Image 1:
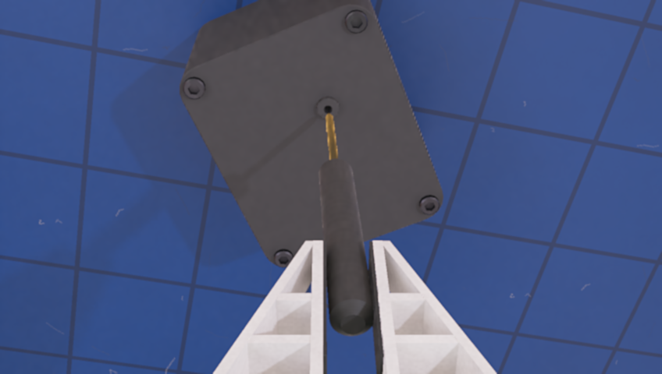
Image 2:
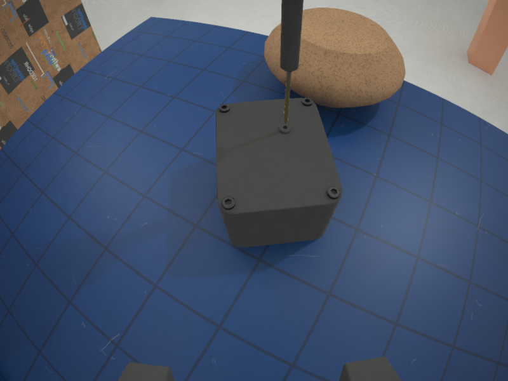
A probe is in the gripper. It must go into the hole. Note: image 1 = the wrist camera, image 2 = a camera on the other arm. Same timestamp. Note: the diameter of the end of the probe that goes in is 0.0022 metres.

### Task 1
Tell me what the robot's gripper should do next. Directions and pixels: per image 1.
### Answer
It's lined up and straight, so slide it straight in.
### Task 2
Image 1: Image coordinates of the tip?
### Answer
[328, 113]
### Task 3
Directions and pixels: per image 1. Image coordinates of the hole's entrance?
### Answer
[328, 109]
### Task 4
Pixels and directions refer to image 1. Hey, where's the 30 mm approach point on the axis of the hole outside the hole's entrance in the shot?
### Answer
[333, 152]
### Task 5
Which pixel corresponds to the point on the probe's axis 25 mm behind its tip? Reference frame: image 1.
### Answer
[332, 149]
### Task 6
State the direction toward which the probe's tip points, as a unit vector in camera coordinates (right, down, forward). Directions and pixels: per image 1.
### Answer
[-0.04, -0.47, 0.88]
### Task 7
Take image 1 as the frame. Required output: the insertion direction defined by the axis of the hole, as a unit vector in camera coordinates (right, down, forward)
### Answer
[-0.04, -0.47, 0.88]
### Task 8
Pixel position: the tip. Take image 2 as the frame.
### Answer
[285, 124]
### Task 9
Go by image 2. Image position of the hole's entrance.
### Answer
[285, 127]
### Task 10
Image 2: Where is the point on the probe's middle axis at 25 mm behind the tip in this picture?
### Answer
[287, 89]
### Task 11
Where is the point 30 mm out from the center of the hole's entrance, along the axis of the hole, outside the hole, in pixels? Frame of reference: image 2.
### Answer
[287, 85]
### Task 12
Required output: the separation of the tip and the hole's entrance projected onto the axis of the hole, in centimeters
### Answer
0.3 cm
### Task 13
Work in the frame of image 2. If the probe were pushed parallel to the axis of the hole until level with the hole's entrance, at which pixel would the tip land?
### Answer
[285, 127]
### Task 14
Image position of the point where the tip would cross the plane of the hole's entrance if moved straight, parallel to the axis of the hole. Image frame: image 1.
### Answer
[328, 109]
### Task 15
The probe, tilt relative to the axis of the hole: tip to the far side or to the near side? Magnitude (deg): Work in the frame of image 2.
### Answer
0.0 deg
